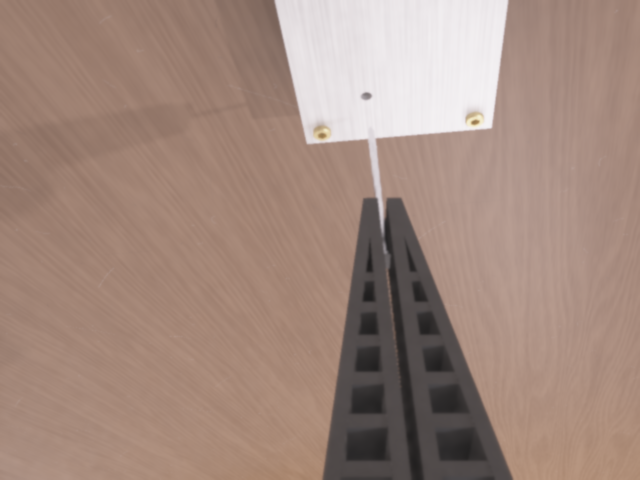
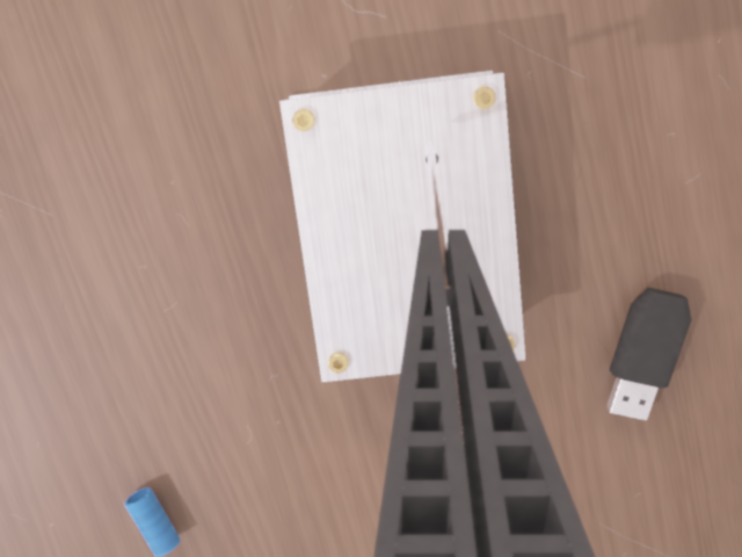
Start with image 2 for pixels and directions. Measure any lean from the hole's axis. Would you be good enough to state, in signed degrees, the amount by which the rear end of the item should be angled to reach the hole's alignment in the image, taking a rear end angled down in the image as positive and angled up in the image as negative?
-22°
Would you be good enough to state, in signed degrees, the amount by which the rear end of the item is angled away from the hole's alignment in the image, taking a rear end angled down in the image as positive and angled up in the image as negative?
+22°
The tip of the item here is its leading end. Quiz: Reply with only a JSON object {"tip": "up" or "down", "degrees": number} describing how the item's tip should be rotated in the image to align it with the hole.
{"tip": "down", "degrees": 22}
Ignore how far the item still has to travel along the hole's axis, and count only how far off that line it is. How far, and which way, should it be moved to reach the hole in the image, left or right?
1.2 mm right
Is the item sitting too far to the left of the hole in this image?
Yes
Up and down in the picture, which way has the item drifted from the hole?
Up
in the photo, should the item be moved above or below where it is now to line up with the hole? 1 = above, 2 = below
2
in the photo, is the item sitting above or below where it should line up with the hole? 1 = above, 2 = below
1
